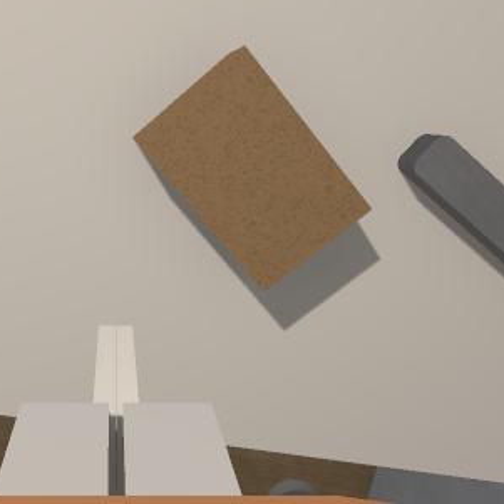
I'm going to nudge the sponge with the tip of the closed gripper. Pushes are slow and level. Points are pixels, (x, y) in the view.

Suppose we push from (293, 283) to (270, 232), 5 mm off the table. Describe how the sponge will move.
It slides along with almost no turn.
